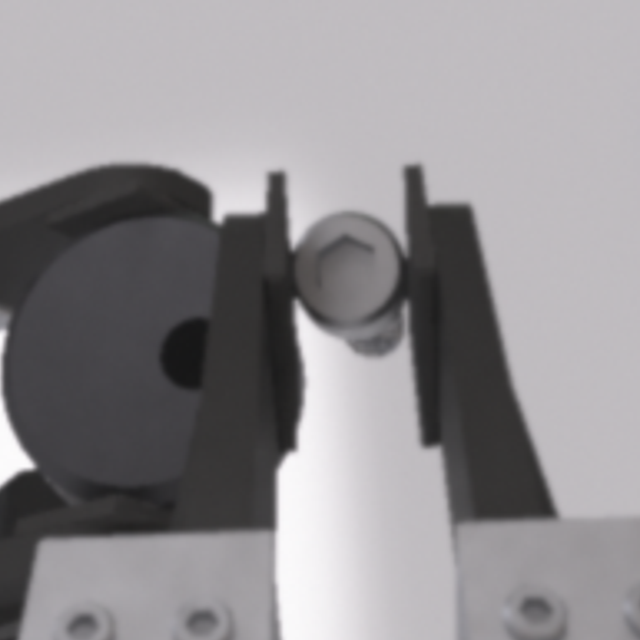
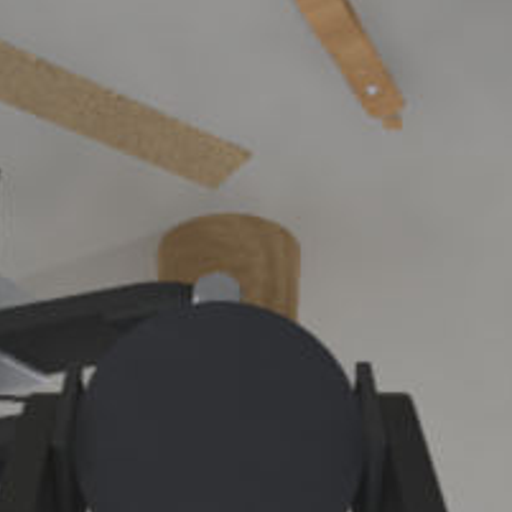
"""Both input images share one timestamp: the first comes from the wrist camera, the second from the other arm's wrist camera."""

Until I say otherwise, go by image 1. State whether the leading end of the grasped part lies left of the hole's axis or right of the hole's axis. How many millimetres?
right, 21.7 mm

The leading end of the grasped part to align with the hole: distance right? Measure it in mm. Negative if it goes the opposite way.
-21.7

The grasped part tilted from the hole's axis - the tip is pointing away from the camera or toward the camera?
away

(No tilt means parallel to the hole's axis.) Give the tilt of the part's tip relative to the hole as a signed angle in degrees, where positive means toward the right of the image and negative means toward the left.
+5°

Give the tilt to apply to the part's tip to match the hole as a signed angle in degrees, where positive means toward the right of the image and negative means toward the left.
-5°
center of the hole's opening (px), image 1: (196, 353)
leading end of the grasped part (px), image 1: (374, 326)
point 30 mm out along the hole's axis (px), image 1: (149, 254)
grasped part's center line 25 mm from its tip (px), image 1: (349, 273)
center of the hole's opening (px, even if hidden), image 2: (207, 427)
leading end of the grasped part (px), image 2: (218, 293)
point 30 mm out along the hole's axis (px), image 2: (209, 487)
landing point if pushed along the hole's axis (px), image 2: (218, 291)
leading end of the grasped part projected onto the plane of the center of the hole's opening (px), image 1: (374, 328)
